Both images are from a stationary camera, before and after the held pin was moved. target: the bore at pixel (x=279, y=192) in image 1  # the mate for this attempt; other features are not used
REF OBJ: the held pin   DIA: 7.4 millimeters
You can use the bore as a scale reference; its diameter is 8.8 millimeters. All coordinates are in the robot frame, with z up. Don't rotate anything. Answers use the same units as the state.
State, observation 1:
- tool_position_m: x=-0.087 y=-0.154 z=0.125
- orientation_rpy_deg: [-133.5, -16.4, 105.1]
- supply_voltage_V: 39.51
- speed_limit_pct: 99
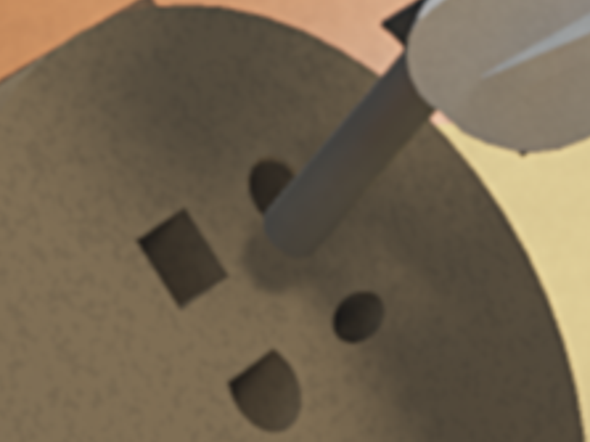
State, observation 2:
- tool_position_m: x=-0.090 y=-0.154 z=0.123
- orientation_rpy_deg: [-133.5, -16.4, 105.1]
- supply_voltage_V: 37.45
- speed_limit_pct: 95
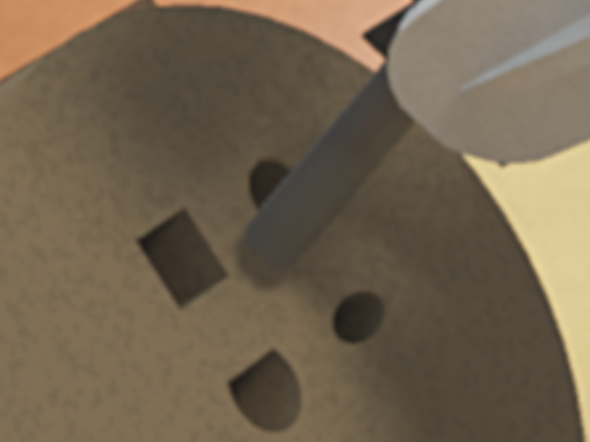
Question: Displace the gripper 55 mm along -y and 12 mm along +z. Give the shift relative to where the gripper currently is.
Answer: x=0.000 y=-0.055 z=0.012
